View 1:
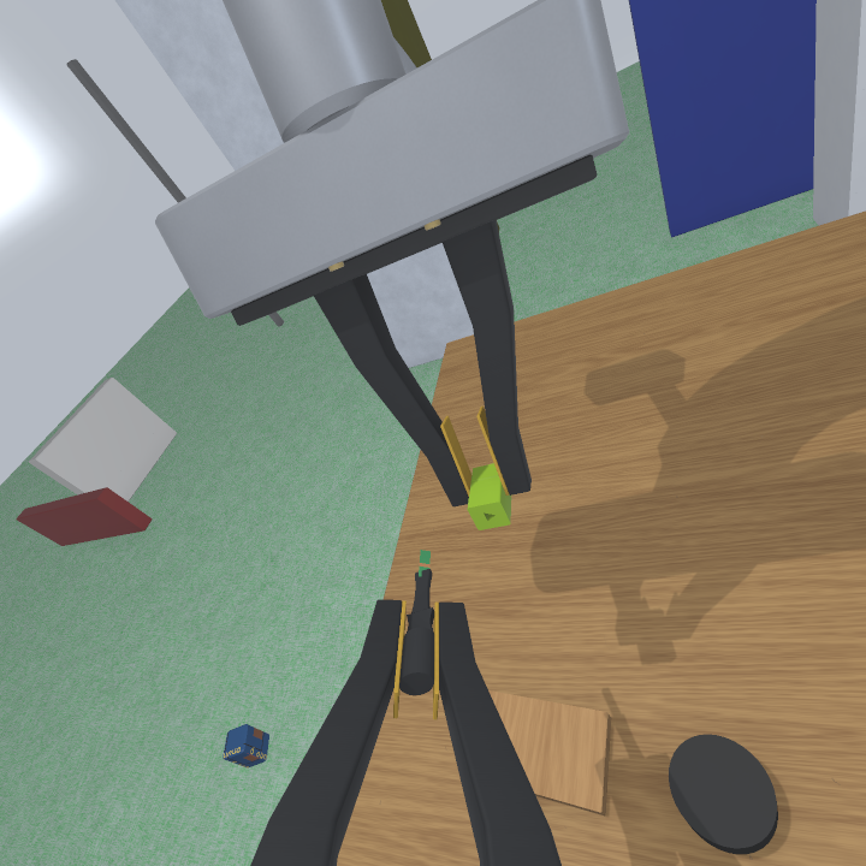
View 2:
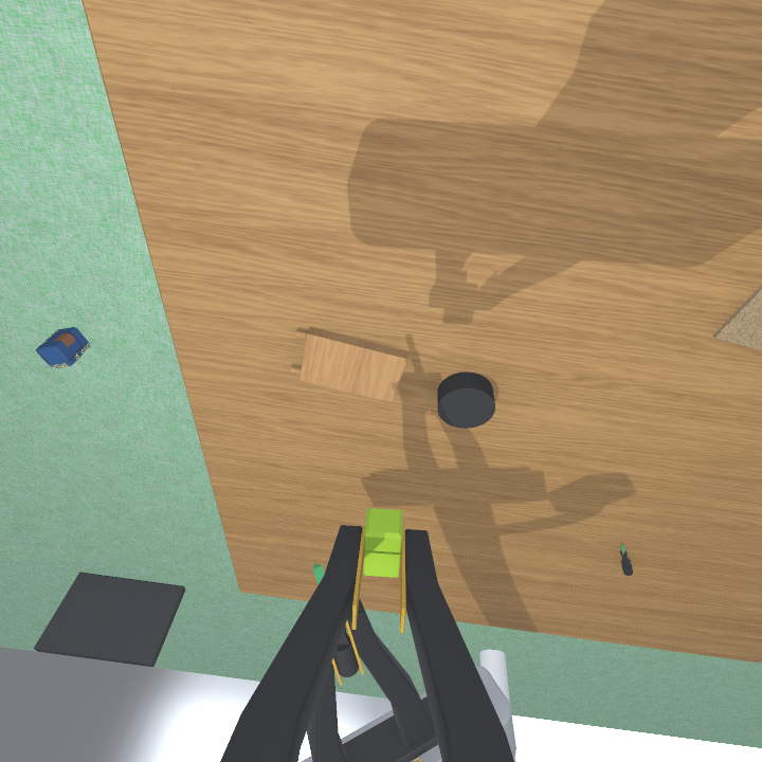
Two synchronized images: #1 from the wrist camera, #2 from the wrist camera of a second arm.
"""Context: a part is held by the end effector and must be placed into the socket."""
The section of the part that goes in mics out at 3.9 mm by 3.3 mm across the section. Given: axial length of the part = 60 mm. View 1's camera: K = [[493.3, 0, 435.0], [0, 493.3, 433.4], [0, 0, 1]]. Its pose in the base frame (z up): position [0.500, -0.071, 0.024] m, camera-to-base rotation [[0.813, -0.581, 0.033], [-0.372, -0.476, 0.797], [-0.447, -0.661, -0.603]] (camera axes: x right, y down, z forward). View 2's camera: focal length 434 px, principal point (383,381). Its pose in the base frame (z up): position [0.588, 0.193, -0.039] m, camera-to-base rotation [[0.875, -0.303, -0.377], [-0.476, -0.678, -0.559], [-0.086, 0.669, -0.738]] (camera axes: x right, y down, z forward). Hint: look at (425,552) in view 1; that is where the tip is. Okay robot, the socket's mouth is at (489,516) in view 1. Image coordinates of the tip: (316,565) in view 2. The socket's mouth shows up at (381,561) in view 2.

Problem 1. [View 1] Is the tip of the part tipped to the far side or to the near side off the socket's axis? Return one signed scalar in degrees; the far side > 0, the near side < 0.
17

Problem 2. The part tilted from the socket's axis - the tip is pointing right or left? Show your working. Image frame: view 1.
Tip at (425,552)
50 mm back along its center line: (418,654)
If it were straight, that would be at (397,684)
The difference has a component of 17.6 px right
At about 3.44 px/mm, that's 17.6 / 3.44 = 5.1 mm
Its back end leans asin(5.1 / 50) = 6° that way, so its tip points left
Final answer: left

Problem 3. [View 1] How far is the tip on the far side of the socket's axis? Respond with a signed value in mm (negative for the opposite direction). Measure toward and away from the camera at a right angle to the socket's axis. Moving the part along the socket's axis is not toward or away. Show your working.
View 1: tip at (425,552), socket at (489,516)
View 2: tip at (316,565), socket at (381,561)
Let g be the gap along the axis, d the offset away from view 1's camera, and s the offset to the right in view 1
s ≈ -21.6 mm
In view 1 it looks 16.0 mm out along the axis: 0.72 g + 0.69 d + 0.06 s = 16.0
In view 2 it looks 3.2 mm out along the axis: 0.56 g - 0.73 d - 0.39 s = 3.2
Solving: g = 9.9 mm, d = 14.7 mm
Final answer: 14.7

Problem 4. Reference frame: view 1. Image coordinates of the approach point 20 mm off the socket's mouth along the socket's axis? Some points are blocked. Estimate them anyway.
(485,559)

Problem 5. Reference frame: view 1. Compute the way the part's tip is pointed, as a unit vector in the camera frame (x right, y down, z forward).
[0.02, -0.35, 0.94]

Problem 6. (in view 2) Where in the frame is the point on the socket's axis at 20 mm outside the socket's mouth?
(380,590)

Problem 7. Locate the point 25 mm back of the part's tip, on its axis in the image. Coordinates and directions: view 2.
(330,611)

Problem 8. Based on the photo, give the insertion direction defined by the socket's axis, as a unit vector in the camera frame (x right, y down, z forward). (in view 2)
[0.04, -0.83, -0.56]

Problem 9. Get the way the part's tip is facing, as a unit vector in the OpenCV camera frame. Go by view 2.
[-0.18, -0.92, -0.35]

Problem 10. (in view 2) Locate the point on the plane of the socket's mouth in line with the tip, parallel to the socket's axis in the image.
(315,550)

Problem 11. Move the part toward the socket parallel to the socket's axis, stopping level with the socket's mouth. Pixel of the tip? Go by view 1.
(429,533)

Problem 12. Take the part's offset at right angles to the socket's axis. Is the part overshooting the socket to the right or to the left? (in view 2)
left

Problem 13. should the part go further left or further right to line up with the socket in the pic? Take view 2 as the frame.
further right

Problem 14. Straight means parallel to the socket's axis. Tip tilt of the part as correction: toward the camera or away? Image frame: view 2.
As correction, the tip should be tilted 14° toward the camera.

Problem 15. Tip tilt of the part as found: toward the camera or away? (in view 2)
As found, the tip is tilted 14° away from the camera.
